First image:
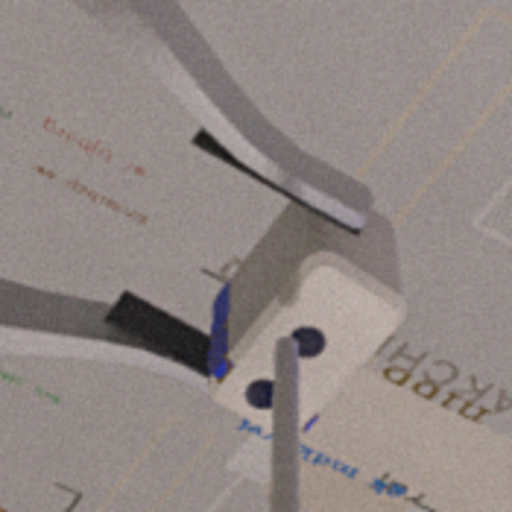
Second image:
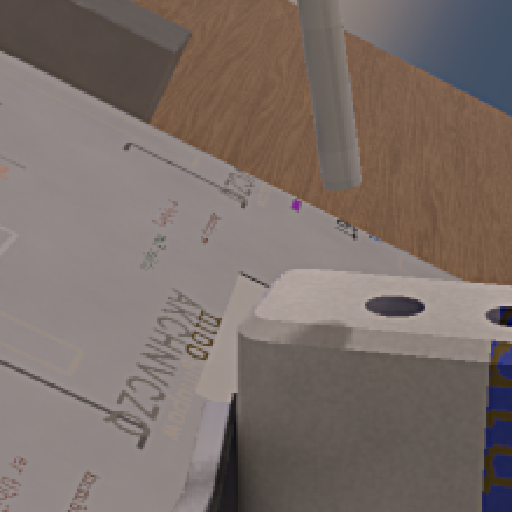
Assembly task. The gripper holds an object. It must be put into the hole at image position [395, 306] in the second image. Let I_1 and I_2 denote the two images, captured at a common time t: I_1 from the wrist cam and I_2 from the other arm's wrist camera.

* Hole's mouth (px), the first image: [307, 342]
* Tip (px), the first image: [286, 347]
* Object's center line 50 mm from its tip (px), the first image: [285, 464]
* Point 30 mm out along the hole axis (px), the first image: [310, 427]
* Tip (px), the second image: [342, 183]
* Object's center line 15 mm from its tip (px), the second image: [325, 54]
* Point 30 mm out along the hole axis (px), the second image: [403, 63]
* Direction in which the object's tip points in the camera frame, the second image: [0.11, 0.94, 0.34]
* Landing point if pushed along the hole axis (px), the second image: [339, 327]
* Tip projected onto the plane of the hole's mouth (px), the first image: [285, 300]
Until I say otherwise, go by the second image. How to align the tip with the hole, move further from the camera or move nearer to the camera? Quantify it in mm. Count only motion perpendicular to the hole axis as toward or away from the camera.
Further, 7.8 mm
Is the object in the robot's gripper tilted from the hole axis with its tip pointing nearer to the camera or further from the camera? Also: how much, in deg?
Further, 5.0°
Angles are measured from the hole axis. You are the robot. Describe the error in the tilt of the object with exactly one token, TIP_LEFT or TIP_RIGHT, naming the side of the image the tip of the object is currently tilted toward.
TIP_RIGHT
